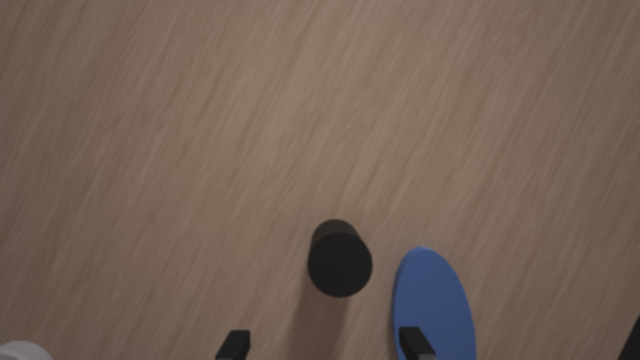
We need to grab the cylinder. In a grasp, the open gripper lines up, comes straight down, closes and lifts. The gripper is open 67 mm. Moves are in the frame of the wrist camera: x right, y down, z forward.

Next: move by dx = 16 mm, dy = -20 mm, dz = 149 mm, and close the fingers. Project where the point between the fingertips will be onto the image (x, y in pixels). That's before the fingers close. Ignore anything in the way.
(338, 231)

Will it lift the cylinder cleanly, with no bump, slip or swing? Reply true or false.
false
